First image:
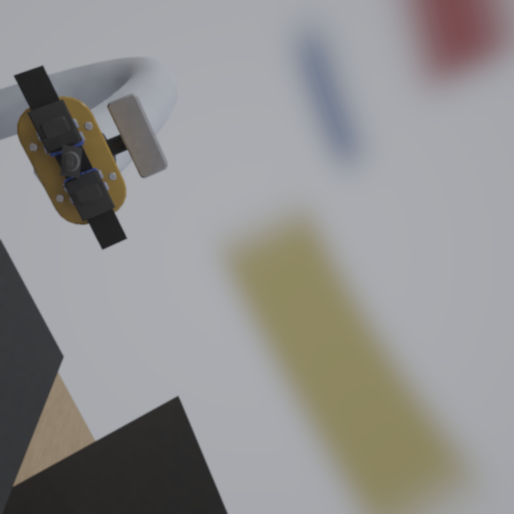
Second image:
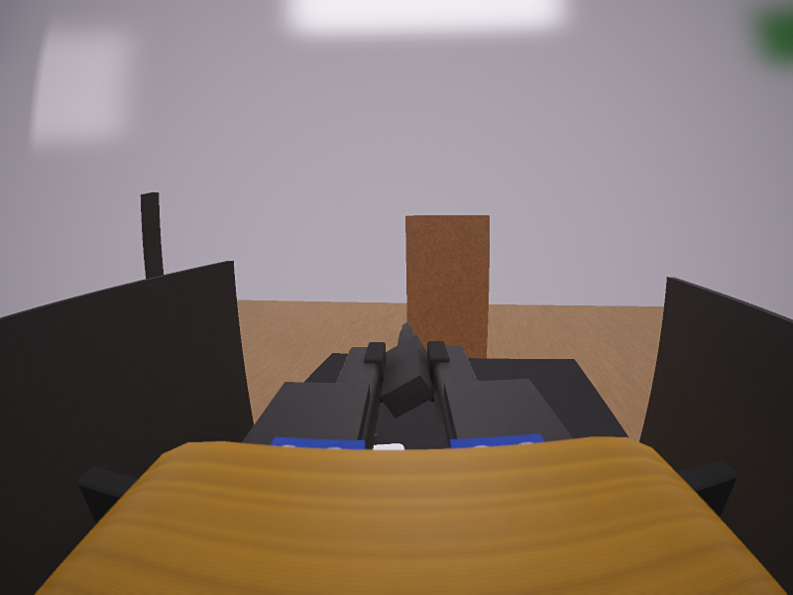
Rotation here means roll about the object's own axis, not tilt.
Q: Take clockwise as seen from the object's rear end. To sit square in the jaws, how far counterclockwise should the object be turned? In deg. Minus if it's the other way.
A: -30.8
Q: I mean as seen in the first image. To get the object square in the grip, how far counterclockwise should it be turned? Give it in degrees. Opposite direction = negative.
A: 30.8
